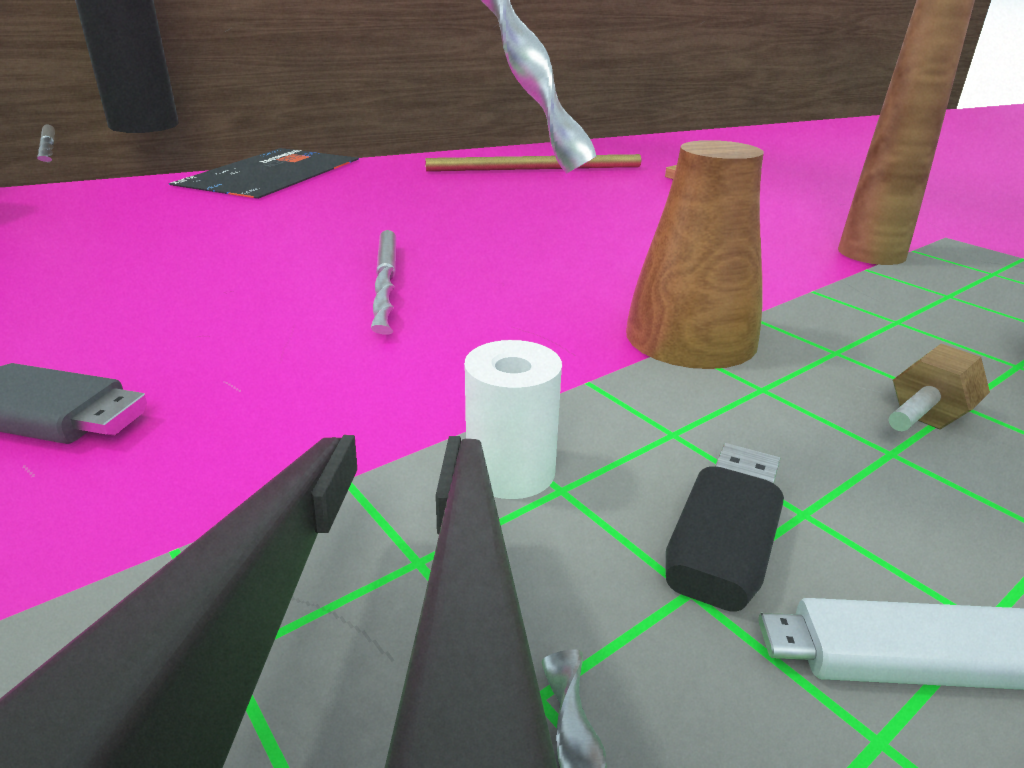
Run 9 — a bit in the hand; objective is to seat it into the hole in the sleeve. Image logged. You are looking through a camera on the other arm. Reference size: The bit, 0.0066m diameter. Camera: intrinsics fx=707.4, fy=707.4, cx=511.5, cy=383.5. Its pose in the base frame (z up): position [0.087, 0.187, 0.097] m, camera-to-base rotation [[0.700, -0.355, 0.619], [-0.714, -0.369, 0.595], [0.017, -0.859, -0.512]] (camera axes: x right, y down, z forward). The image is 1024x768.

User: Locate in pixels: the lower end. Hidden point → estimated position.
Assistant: [581, 165]
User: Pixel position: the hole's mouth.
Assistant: [513, 362]
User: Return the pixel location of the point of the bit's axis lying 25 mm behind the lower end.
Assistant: [512, 27]
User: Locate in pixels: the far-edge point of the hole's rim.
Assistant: [514, 353]
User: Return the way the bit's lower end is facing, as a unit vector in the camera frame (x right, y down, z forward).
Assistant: [0.48, 0.86, 0.19]
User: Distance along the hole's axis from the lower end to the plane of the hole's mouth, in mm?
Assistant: 39.6 mm
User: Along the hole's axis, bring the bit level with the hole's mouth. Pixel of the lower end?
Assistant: [568, 365]
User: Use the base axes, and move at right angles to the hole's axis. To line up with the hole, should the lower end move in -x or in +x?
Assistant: -x
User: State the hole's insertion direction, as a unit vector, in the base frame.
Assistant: [0.00, 0.00, -1.00]
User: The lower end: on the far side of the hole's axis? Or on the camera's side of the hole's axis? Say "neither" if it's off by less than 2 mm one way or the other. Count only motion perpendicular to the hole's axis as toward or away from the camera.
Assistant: neither
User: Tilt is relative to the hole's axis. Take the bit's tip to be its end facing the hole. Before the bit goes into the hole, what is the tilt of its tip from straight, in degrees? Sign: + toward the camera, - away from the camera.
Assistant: +16.8°
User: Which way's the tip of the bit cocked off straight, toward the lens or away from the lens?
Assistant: Toward
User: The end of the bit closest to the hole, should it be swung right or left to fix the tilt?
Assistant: It should be swung left.
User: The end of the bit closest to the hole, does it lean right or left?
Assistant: It leans right.
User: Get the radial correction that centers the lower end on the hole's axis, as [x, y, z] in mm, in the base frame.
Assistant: [-7.2, 8.4, 0.0]
